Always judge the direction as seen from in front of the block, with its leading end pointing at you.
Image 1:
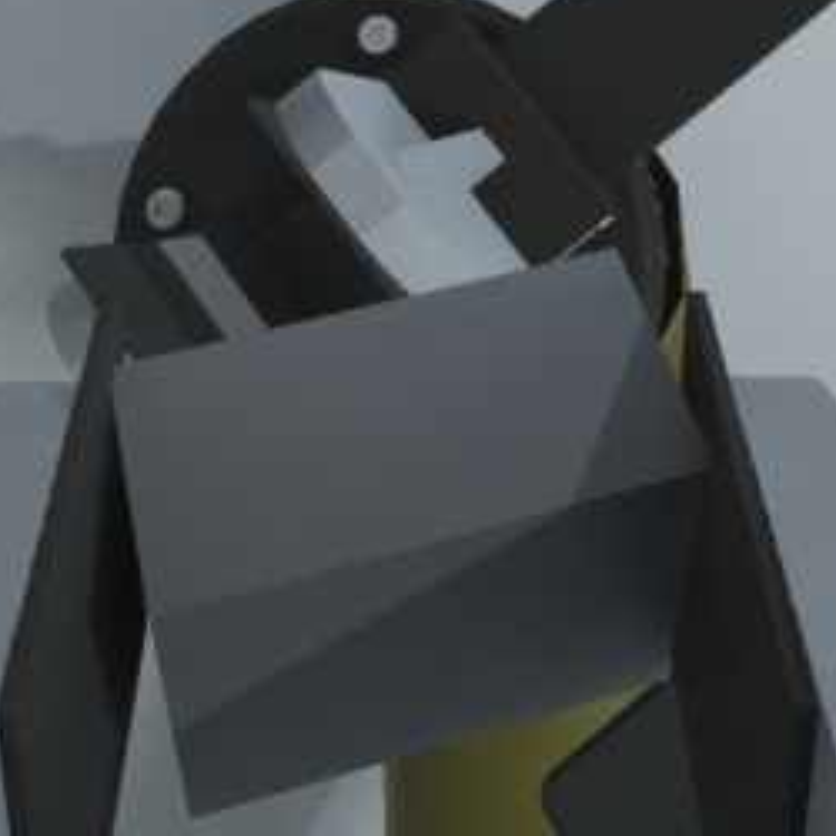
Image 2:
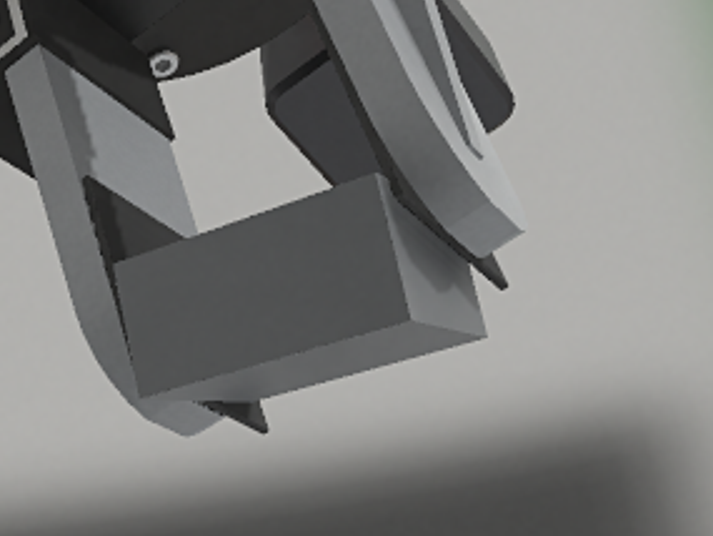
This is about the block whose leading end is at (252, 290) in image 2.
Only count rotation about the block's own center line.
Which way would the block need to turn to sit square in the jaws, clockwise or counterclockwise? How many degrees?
counterclockwise, 15°
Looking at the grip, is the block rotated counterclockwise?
no
